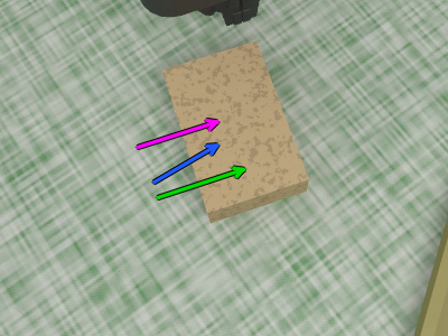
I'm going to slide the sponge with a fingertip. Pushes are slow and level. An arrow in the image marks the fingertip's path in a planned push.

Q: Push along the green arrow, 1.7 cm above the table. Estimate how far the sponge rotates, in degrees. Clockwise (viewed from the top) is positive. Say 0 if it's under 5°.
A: -31
